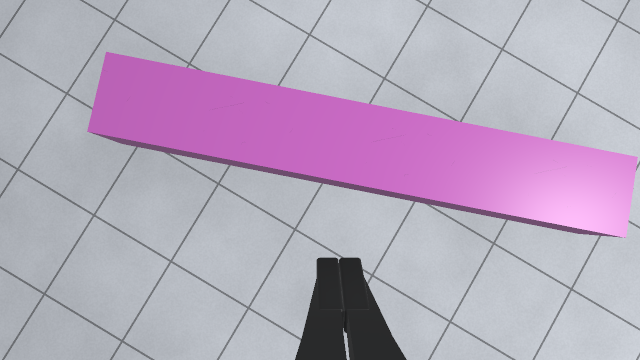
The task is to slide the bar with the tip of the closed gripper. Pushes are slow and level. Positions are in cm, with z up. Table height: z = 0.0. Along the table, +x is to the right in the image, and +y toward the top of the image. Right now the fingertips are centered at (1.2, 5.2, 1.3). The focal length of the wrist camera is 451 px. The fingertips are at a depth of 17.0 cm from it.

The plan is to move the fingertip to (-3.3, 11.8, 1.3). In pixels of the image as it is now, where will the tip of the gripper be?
(221, 94)

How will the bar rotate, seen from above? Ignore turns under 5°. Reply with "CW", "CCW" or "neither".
CW
